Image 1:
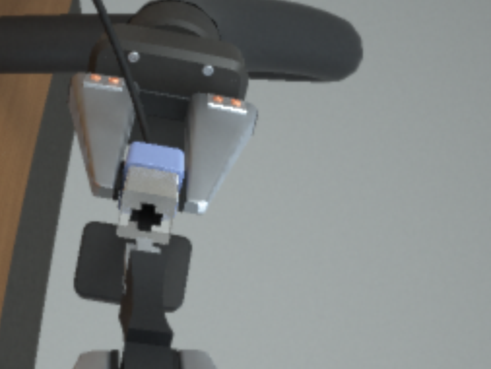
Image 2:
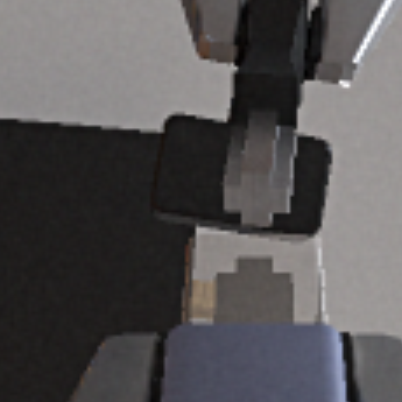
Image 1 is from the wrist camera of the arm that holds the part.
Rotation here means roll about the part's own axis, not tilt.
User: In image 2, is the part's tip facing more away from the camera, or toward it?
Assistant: toward
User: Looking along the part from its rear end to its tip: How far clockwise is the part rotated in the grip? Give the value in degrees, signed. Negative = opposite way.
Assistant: 10
